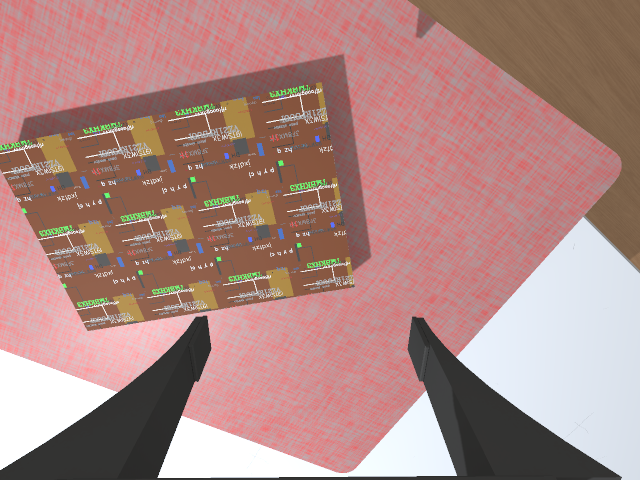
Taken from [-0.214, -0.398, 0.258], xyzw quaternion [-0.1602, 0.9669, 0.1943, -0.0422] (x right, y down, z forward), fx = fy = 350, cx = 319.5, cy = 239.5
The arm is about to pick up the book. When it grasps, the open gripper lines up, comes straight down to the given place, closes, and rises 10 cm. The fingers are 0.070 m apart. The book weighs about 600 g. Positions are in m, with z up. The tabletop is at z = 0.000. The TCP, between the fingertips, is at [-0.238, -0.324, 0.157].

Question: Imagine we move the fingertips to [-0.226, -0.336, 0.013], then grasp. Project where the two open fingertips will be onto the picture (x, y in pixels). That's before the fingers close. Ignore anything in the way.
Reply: [251, 187] and [349, 188]

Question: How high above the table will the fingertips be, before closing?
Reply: 0.013 m

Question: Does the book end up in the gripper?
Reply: No.

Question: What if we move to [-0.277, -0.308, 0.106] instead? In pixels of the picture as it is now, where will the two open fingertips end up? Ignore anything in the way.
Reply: [303, 313] and [438, 314]

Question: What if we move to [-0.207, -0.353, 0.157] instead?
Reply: [128, 234] and [356, 236]

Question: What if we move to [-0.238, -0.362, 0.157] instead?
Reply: [235, 238] and [459, 240]

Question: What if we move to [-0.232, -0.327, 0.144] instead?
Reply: [204, 299] and [388, 300]
